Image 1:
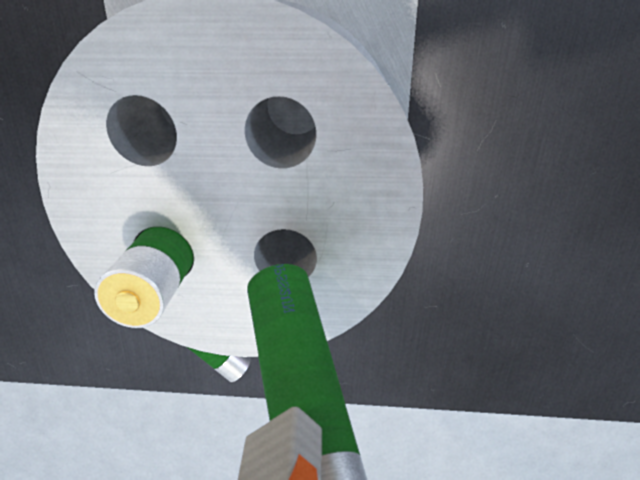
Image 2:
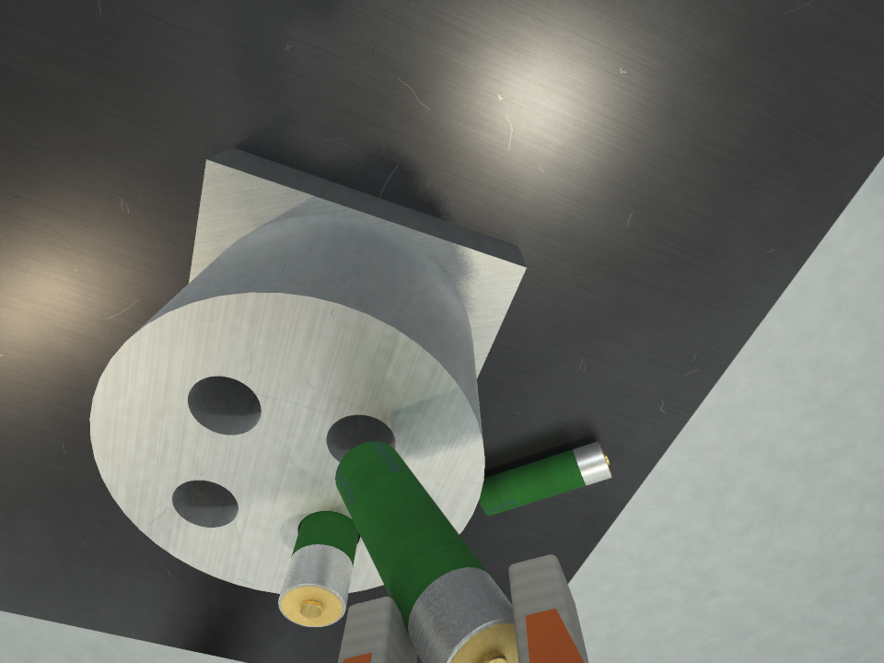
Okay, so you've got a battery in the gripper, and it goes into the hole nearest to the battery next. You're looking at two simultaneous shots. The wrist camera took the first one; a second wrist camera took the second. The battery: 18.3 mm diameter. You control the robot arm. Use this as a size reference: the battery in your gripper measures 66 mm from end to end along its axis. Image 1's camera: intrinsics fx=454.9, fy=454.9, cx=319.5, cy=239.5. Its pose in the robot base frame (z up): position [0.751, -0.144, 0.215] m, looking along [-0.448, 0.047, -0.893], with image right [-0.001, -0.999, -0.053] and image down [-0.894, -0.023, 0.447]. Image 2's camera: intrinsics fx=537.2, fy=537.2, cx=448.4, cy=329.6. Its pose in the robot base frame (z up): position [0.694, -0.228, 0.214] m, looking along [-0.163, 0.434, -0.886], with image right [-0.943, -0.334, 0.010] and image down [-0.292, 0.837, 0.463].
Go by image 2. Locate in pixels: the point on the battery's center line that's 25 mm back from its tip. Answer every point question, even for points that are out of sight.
[401, 525]

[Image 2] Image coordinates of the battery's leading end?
[368, 471]

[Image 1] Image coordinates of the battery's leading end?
[277, 283]

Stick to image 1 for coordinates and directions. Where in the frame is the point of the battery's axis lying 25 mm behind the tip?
[295, 359]

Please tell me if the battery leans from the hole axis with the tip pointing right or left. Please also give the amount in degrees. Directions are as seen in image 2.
23 degrees left

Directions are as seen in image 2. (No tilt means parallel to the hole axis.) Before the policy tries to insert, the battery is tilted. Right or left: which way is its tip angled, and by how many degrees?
Left, 23 degrees

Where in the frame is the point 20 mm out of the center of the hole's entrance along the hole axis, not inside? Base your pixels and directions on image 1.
[276, 293]

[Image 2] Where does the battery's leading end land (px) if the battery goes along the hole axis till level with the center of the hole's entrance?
[372, 449]

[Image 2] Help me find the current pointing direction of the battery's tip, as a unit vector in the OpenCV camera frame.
[-0.43, -0.27, 0.86]

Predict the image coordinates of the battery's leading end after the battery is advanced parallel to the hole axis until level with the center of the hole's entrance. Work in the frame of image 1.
[281, 268]

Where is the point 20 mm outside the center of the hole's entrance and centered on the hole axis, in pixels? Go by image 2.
[350, 494]

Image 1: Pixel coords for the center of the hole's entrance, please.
[285, 257]

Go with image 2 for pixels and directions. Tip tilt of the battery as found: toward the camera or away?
As found, the tip is tilted 15° away from the camera.

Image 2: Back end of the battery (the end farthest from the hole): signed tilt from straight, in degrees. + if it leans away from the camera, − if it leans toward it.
-15°

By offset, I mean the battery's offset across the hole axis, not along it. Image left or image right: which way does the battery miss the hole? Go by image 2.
Image right

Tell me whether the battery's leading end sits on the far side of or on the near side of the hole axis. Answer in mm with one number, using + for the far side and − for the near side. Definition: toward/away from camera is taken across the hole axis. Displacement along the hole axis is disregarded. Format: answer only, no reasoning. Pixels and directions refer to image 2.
1.7

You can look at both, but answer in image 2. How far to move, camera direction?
1.7 mm toward the camera.

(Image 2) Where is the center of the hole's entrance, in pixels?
[361, 442]

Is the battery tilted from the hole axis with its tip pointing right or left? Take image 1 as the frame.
Left

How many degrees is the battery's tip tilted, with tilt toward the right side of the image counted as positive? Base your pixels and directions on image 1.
-21°
